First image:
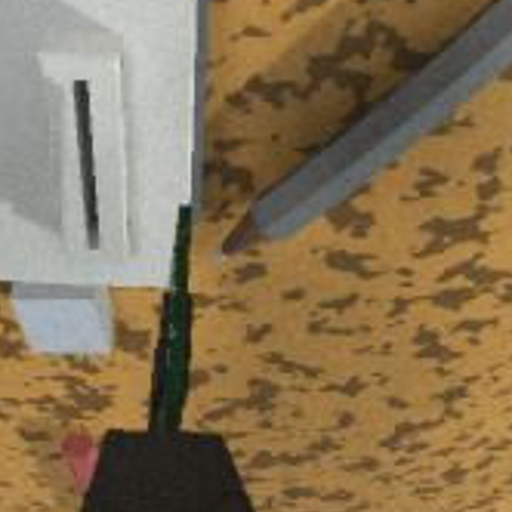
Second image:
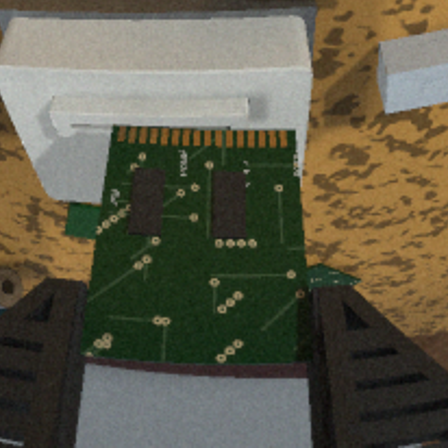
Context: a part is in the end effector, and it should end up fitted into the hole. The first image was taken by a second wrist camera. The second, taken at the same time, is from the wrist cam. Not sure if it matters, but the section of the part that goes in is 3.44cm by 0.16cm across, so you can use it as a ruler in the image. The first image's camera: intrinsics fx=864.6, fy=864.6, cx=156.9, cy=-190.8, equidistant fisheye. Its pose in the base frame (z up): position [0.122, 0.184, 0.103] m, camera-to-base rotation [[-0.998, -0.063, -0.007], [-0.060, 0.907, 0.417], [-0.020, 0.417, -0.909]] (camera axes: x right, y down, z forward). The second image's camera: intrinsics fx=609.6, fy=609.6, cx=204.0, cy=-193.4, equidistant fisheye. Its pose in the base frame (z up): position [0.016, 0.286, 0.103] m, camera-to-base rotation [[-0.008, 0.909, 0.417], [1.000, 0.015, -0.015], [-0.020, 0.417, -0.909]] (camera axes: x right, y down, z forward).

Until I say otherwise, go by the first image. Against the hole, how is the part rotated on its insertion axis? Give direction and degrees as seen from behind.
Clockwise 4.1°

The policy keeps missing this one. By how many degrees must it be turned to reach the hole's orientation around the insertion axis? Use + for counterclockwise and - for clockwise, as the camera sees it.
4.1°

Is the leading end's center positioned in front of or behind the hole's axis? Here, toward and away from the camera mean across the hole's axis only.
Behind

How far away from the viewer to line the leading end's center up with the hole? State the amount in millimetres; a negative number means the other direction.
-11.9

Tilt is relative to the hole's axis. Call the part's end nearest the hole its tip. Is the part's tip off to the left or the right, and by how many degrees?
The right, 2.5°

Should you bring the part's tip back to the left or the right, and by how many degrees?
The left, 2.5°

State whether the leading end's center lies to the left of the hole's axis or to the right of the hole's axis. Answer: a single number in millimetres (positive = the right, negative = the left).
12.4

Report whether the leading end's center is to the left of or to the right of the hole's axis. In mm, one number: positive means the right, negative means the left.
12.4
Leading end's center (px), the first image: x=174, y=280
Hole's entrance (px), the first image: x=87, y=174
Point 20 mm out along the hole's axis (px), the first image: x=74, y=296
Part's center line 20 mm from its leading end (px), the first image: x=165, y=407
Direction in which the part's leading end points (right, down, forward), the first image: [0.06, -0.41, 0.91]
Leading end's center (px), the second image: x=203, y=130
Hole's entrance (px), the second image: x=148, y=128
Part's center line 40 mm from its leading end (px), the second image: x=197, y=331
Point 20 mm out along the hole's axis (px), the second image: x=140, y=208
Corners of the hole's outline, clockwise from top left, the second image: x=69, y=123, x=230, y=125, x=230, y=130, x=70, y=128
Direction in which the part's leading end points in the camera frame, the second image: [0.02, -0.46, 0.89]
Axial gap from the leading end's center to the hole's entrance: 8.7 mm
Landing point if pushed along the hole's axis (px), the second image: x=204, y=96
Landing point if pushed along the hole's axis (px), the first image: x=174, y=231
